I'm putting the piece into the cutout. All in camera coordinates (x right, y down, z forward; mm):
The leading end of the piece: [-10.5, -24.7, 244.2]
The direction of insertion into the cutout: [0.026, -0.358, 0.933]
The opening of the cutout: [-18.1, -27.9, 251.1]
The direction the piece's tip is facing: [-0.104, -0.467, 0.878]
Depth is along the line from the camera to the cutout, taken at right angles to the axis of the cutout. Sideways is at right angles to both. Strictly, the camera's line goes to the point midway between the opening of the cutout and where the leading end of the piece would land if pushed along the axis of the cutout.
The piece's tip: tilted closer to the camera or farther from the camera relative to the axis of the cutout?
closer
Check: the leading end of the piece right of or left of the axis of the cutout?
right
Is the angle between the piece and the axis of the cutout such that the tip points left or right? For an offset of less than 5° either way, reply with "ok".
left
